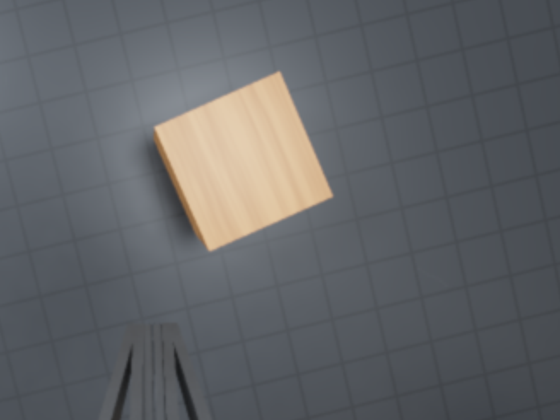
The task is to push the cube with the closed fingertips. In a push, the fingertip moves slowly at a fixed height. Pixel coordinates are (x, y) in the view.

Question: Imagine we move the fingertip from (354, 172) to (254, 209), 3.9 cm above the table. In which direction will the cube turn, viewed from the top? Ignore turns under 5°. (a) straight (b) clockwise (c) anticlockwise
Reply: b
